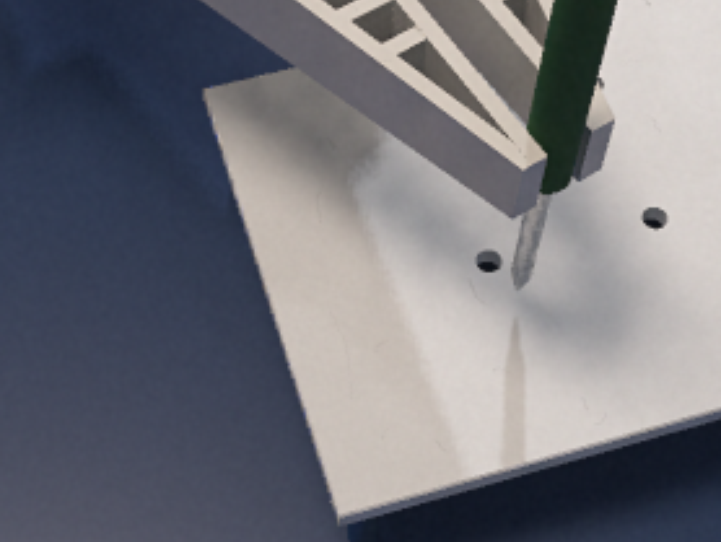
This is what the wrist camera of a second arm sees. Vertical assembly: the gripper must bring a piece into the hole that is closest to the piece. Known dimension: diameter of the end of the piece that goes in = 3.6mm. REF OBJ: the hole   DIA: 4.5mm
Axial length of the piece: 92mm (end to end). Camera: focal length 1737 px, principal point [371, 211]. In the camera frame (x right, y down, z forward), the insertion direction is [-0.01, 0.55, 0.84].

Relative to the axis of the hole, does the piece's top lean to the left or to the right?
right
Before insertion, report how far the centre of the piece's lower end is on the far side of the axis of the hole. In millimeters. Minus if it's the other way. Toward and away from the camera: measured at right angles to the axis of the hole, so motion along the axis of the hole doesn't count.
-6.2
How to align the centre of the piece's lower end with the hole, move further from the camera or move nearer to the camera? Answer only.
further
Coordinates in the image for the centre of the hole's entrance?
[488, 261]
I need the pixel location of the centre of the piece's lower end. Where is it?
[517, 289]
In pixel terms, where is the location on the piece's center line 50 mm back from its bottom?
[558, 115]
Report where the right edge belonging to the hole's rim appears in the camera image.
[502, 263]
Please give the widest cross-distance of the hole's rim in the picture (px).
27 px
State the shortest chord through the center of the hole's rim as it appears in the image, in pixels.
22 px
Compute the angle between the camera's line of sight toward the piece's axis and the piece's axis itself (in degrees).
31 degrees
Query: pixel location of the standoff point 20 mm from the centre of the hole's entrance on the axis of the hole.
[497, 196]
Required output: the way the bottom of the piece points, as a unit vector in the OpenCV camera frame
[-0.05, 0.54, 0.84]
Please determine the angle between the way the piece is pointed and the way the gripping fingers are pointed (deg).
90 degrees
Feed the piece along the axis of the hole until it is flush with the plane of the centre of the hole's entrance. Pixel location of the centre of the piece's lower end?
[516, 296]
